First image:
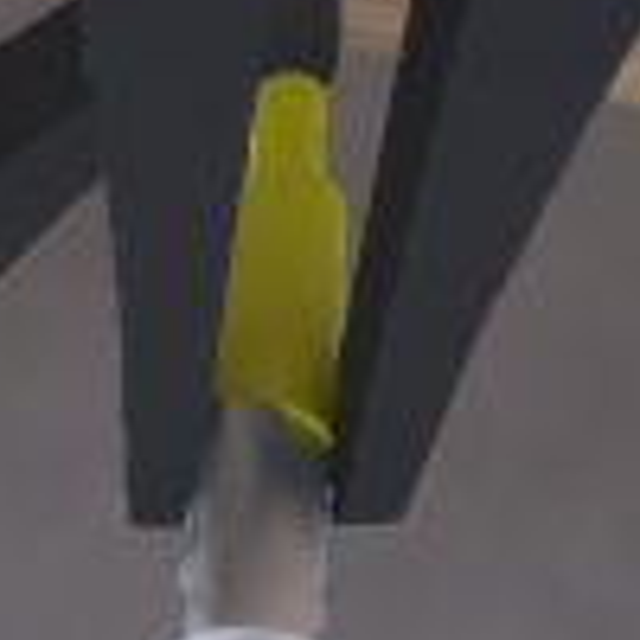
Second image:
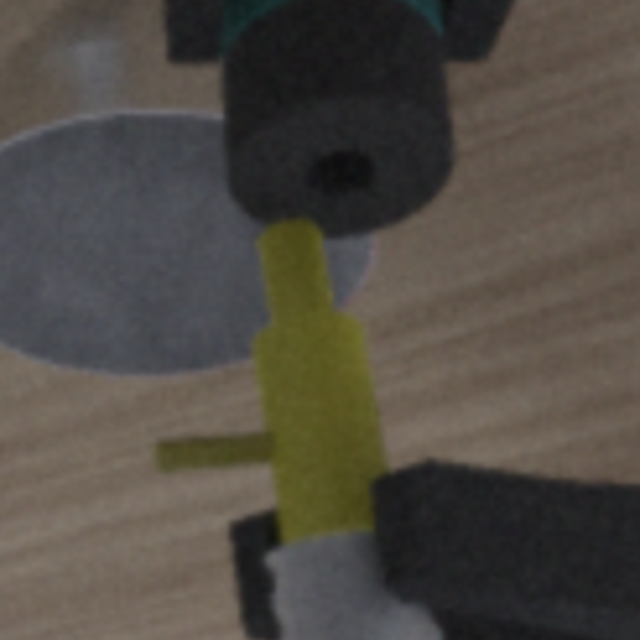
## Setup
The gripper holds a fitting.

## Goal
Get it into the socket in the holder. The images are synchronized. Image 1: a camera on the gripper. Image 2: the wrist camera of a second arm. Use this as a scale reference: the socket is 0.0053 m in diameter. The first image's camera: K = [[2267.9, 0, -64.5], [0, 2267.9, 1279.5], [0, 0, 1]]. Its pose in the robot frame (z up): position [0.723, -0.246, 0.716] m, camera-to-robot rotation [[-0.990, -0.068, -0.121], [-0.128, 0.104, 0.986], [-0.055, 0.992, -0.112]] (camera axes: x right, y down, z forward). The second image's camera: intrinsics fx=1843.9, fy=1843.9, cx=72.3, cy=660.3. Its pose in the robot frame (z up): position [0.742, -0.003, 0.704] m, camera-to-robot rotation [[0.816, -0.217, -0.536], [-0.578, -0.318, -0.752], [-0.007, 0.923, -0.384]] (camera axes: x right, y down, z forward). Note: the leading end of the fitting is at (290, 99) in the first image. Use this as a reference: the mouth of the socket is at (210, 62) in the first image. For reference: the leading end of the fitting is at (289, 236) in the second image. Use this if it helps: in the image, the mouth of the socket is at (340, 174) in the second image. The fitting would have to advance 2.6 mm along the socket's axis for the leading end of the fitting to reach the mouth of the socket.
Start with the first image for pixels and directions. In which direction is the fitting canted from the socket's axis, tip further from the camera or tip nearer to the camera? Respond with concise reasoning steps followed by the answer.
If it were straight, the fitting would be seen about 55° from end-on
It's seen about 48° from end-on
Its tail end leans 55 - 48 = 7° nearer to the camera, so its tip points further from the camera
Answer: Further

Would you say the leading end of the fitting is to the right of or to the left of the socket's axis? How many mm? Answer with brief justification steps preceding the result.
Tip at (290, 99), socket at (210, 62)
Gap along the axis ≈ 2.6 mm
Pushed straight in, it lands at (292, 62)
Its miss has a component of 81.5 px to the right
Scale that way ≈ 15.1 px/mm
Offset = 81.5 / 15.1 = 5.4 mm
Answer: Right, 5.4 mm
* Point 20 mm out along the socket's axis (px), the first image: (194, 343)
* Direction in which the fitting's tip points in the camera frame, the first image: [0.10, -0.97, 0.24]
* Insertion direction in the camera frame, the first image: [0.07, -0.99, 0.12]
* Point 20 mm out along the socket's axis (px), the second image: (359, 406)
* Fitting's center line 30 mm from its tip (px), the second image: (352, 600)
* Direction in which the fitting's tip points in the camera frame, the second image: [-0.11, -0.94, 0.32]
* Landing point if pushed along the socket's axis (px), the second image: (287, 208)

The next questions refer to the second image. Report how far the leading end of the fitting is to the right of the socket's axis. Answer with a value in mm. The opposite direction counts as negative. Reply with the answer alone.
-4.2

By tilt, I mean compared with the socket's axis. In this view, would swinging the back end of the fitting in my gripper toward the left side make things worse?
No

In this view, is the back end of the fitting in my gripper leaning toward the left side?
No
